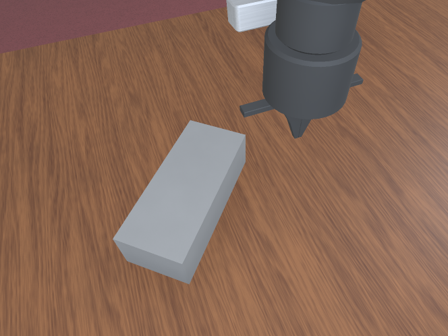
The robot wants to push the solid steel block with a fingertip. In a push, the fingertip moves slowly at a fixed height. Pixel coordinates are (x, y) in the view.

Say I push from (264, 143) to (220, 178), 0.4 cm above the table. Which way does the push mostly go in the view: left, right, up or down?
left

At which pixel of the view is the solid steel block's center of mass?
(189, 194)

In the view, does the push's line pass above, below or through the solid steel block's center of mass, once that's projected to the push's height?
Through it

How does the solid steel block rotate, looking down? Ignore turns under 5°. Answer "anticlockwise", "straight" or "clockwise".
straight
